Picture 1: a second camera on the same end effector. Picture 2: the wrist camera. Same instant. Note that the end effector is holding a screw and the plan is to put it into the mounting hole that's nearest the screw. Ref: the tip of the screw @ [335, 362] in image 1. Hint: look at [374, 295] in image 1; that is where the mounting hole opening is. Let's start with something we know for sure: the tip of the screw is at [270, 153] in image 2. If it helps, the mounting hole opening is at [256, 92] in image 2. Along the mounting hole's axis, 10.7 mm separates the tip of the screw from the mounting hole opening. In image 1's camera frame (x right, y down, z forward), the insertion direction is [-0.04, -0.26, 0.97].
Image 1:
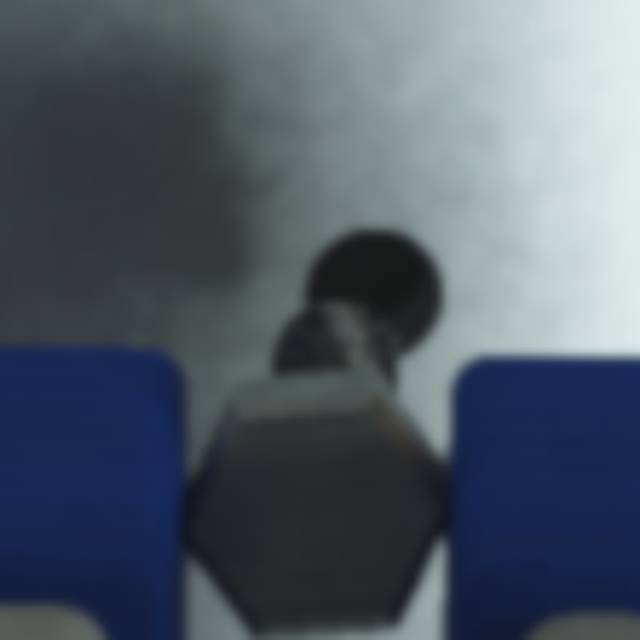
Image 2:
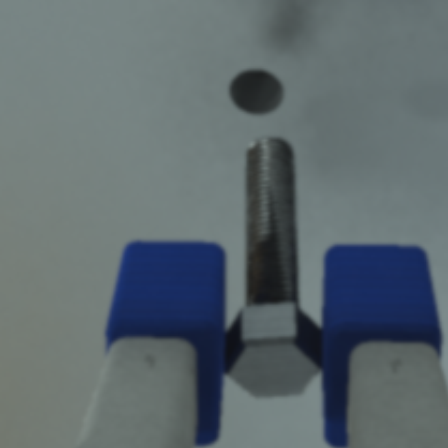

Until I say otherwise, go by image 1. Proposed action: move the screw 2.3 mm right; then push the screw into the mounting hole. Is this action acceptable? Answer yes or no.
No. Swing the screw's back end 5.2 degrees right and 3.4 degrees down in the image, pivoting on its tip. Then make that move, and slide it straight in.
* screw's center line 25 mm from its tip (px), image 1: [317, 498]
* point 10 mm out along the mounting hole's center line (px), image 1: [394, 351]
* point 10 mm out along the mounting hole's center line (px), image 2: [247, 150]
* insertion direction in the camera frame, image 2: [0.09, -0.68, 0.73]
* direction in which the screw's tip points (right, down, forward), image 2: [0.00, -0.72, 0.69]
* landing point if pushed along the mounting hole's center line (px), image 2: [278, 91]
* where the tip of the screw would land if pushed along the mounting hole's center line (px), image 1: [317, 302]
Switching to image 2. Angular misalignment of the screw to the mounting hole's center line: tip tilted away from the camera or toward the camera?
toward
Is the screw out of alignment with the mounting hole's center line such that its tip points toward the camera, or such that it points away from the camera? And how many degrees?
toward, 2.8 degrees
